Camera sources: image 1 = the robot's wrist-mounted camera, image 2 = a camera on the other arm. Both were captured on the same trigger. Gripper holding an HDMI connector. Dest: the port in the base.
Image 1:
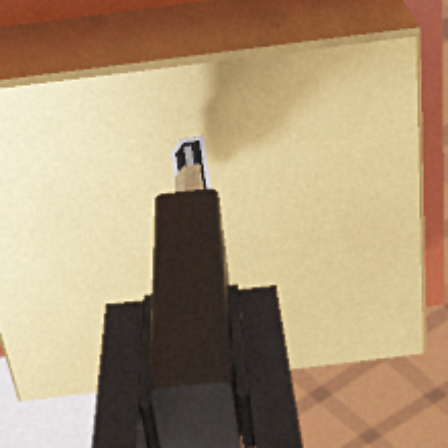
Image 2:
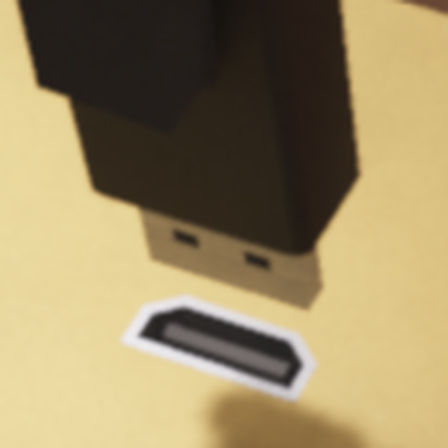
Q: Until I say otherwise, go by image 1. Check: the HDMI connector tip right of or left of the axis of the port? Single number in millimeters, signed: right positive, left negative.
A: 0
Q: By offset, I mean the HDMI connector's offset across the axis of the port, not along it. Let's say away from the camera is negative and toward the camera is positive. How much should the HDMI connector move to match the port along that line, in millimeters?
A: -3 mm
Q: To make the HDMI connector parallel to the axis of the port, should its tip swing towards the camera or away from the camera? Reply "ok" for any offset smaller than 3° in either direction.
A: ok
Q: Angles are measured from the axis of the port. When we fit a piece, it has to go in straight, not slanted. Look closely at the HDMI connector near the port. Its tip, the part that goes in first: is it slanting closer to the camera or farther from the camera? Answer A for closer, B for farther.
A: A
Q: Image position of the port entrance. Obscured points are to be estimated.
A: (191, 174)
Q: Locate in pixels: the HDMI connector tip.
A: (191, 197)
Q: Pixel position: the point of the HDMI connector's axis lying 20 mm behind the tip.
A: (193, 285)
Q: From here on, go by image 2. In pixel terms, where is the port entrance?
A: (224, 343)
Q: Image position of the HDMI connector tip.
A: (242, 268)
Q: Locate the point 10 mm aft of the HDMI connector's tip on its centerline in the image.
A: (224, 174)
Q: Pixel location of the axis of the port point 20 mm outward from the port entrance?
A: (195, 168)
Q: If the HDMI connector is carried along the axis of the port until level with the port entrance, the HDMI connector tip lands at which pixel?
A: (254, 354)
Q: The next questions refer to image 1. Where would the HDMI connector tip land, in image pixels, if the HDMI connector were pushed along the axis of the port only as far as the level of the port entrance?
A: (190, 161)
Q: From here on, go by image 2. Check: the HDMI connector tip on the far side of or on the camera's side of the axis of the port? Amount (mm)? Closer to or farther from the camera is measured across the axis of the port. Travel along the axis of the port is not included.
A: 2 mm to the camera's side
